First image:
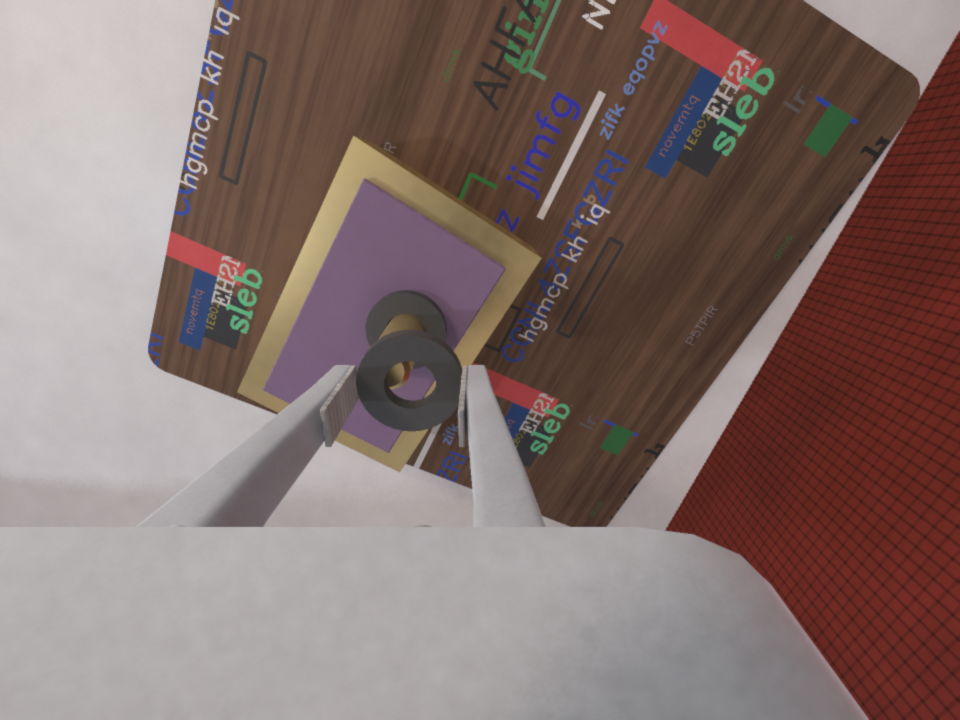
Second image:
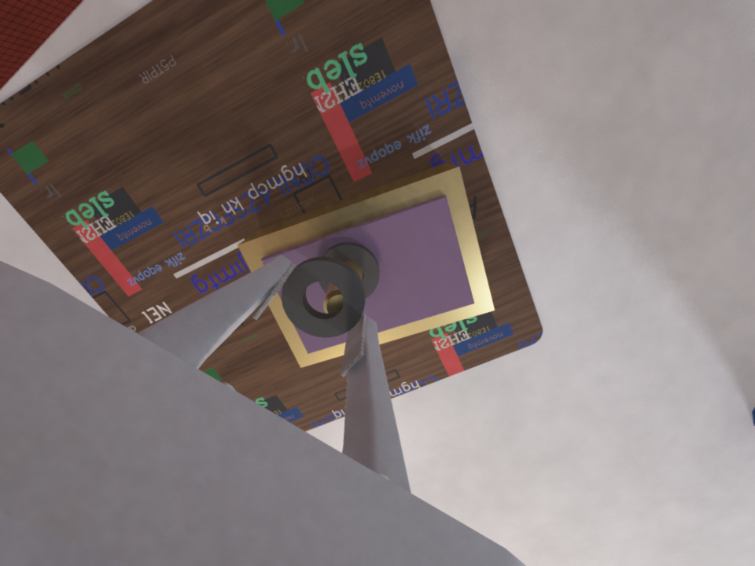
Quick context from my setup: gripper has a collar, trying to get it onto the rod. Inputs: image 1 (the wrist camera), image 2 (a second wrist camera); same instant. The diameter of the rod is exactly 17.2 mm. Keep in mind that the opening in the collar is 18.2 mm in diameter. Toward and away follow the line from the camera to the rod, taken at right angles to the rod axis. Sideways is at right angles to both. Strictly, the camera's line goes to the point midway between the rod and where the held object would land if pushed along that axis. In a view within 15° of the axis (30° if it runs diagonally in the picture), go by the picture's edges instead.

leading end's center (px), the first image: x=411, y=378
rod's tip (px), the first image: x=386, y=370
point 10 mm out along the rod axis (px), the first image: x=380, y=382
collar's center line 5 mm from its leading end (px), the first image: x=410, y=384
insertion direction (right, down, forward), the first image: [0.00, -0.37, 0.93]
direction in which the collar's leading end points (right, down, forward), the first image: [-0.05, -0.37, 0.93]
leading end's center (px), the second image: x=325, y=295
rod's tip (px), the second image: x=340, y=307
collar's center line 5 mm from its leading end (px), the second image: x=323, y=299
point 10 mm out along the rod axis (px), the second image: x=338, y=317
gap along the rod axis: 3 mm
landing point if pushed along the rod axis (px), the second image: x=326, y=293
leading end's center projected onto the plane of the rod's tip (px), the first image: x=412, y=375
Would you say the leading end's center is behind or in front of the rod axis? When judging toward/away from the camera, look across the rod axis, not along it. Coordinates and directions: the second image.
in front
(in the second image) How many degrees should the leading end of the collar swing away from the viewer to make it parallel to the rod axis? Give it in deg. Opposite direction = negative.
-1
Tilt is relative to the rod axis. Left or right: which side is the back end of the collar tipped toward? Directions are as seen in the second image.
Left
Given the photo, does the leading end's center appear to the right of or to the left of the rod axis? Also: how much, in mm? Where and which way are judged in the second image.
left, 8 mm
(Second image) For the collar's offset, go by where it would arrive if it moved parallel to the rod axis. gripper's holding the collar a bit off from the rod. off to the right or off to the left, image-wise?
to the left
